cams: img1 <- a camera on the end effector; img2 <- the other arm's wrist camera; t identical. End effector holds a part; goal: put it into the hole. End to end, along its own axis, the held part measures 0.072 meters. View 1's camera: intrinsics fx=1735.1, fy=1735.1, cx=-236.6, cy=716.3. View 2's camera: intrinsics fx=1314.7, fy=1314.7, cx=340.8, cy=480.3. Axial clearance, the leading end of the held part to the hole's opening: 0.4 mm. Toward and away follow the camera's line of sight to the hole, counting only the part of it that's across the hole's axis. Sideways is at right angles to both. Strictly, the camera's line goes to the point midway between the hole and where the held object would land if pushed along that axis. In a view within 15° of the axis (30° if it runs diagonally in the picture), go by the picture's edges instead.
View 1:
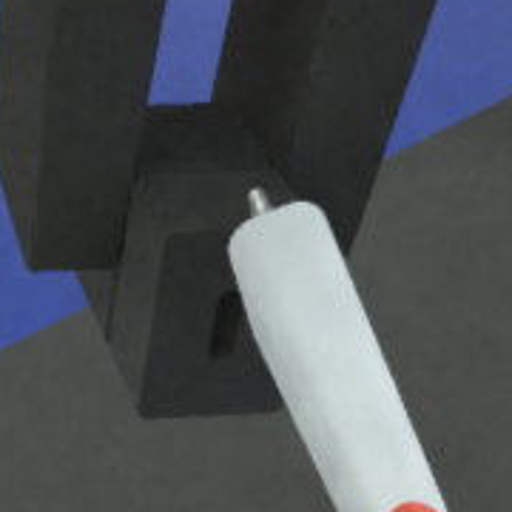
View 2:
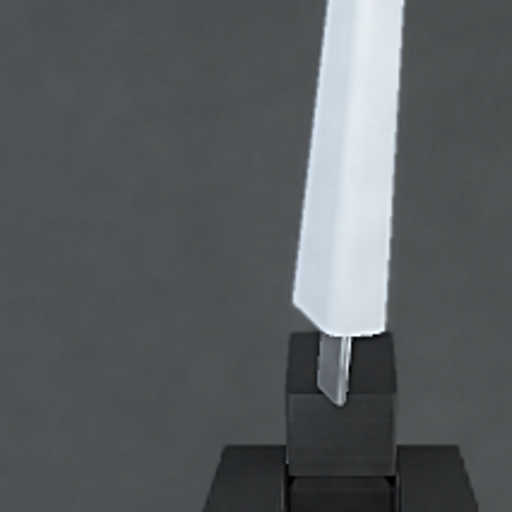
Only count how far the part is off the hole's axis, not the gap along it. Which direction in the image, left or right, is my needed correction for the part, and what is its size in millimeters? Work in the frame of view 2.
Right, 1 mm
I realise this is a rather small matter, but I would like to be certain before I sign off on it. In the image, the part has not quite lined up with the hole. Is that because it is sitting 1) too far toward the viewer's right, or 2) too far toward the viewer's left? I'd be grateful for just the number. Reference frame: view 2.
2
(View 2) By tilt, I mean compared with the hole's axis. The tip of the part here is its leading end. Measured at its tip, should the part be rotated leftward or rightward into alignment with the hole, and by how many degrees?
Rightward, 5°
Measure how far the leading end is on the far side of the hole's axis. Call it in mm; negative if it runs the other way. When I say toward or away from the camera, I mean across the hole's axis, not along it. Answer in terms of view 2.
-9
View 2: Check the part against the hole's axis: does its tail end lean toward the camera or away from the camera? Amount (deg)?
Away, 1 degree
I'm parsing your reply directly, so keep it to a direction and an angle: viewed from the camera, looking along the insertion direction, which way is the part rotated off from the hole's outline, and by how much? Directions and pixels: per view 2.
counterclockwise 25°
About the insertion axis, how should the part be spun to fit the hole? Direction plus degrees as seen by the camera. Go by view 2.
CW 25°
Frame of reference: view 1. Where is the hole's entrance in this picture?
(225, 326)
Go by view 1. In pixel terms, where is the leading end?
(262, 220)
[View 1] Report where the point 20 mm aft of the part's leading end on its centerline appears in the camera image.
(329, 370)
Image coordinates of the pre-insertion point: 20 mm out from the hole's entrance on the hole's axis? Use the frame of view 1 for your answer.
(310, 478)
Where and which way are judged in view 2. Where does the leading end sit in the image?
(331, 393)
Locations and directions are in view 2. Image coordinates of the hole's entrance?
(341, 361)
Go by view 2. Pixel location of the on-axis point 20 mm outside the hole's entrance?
(341, 173)
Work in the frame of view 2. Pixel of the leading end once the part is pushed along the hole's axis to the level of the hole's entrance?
(331, 397)
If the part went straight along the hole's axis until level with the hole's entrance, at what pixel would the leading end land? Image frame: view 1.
(261, 217)
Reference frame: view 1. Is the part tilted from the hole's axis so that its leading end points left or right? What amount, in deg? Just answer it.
Right, 4 degrees
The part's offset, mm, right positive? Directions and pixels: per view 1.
6 mm
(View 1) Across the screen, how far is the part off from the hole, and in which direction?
6 mm to the right
